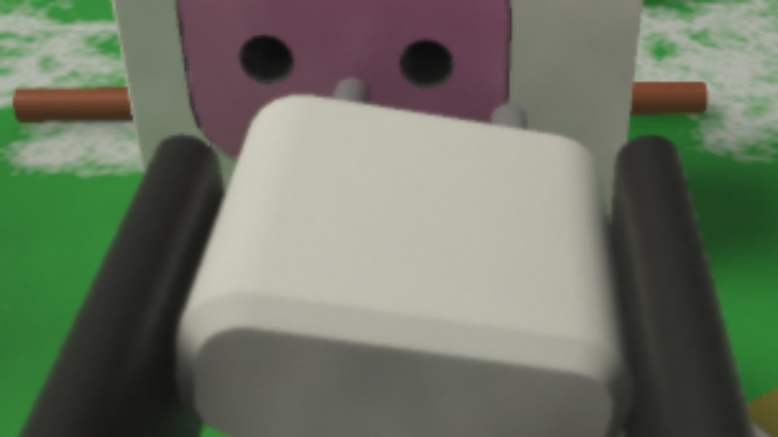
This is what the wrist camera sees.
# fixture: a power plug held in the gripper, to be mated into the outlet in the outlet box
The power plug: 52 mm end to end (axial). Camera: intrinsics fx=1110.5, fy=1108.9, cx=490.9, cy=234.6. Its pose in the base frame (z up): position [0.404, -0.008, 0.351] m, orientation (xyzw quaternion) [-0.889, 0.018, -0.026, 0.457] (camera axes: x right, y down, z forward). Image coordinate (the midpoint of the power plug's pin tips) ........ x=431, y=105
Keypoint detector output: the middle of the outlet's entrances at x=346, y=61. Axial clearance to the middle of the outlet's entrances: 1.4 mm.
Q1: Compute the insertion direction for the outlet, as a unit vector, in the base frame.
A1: [0.06, 1.00, 0.00]

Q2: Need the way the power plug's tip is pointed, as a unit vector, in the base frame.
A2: [0.06, 1.00, 0.00]

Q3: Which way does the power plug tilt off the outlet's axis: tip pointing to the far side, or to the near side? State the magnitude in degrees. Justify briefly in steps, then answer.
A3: Tip at x=431, y=105
50 mm back along its center line: x=405, y=393
If it were straight, that would be at x=405, y=393
The difference has a component of 0.0 px to the near side
At about 8.7 px/mm, that's 0.0 / 8.7 = 0.0 mm
Its rear end leans asin(0.0 / 50) = 0° that way
So: 0°

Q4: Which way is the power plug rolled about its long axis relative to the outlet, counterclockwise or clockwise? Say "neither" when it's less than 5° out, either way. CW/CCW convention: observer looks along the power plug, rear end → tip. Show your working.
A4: Across its tip, its midline runs from x=335, y=89 to x=525, y=120
Matched to the outlet, that would run from x=335, y=102 to x=527, y=107
So it's rolled about 9° clockwise
So: clockwise

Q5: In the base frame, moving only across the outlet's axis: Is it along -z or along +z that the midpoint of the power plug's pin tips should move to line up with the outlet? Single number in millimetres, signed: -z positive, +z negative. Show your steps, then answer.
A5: Move right ≈ -10.8 mm, along [0.99, -0.05, -0.16]
Move to the far side ≈ -3.0 mm, along [-0.16, 0.01, -0.99]
z: -10.8 × -0.16 + -3.0 × -0.99 = 4.7 mm
So: -4.7

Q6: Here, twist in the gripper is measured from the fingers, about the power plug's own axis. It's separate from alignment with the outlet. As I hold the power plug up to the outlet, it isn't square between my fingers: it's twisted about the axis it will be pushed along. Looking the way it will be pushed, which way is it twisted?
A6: Clockwise

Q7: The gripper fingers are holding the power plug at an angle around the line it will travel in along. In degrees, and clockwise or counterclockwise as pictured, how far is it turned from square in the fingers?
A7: 10 degrees, clockwise

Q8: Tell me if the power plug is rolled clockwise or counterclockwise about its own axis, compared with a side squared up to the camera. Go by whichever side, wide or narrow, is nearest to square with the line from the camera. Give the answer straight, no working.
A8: clockwise

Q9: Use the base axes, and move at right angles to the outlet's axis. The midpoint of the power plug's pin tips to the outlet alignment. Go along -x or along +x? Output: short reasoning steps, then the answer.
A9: Move right ≈ -10.8 mm, along [0.99, -0.05, -0.16]
Move to the far side ≈ -3.0 mm, along [-0.16, 0.01, -0.99]
x: -10.8 × 0.99 + -3.0 × -0.16 = -10.2 mm
So: -x

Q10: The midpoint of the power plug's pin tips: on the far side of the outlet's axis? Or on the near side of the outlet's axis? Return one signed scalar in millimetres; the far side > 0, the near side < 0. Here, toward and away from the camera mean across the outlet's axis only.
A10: 3.0

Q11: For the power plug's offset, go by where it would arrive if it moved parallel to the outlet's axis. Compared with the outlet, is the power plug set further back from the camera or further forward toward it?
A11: Further back

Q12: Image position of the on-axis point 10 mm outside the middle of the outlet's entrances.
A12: x=337, y=102

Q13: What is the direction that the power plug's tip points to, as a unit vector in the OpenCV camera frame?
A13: [0.00, -0.58, 0.81]

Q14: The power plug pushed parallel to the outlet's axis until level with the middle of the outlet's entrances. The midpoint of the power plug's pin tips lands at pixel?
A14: x=432, y=99

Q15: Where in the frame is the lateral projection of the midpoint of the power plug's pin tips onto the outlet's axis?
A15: x=345, y=67
